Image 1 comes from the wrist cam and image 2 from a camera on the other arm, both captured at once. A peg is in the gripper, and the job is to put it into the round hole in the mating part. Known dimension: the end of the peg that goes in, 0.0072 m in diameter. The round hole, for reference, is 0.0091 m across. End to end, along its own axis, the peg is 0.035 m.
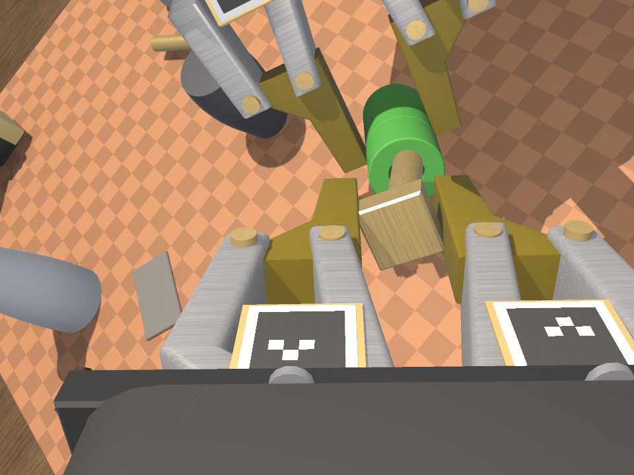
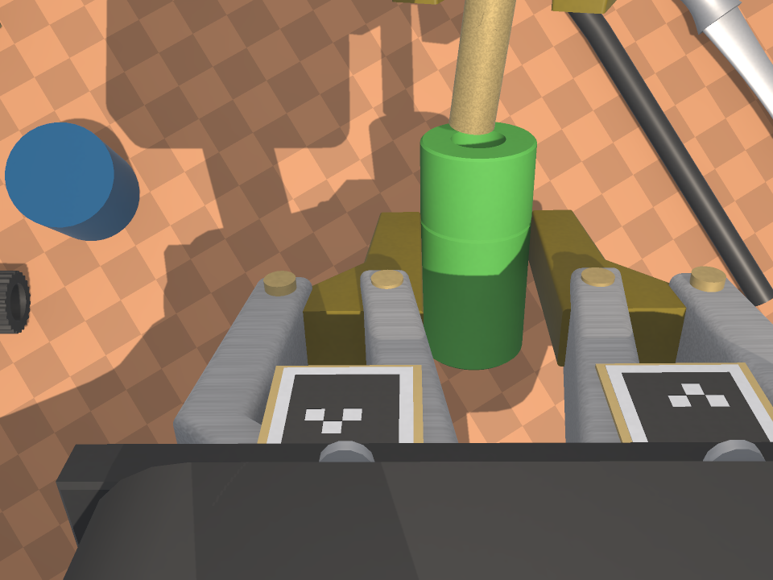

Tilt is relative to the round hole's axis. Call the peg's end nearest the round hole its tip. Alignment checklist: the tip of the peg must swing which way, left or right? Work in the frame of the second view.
right

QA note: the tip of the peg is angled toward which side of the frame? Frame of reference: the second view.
Left

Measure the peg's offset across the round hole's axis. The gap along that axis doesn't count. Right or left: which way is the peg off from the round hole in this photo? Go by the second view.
It's off to the left.

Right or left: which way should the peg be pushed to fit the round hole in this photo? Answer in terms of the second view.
It should be pushed to the right.

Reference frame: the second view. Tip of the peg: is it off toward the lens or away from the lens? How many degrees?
Away from the lens, 6°

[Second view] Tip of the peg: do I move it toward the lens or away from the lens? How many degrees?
Toward the lens, 6°

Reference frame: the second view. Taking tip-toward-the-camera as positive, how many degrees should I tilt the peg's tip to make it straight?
6 degrees

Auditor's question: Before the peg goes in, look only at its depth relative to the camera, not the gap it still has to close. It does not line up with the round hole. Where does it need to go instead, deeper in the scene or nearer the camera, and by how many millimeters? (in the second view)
Deeper in the scene, 4.2 mm

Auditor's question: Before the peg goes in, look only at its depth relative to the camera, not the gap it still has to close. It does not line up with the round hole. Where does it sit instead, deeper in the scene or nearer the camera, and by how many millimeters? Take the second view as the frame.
Nearer the camera, 4.2 mm
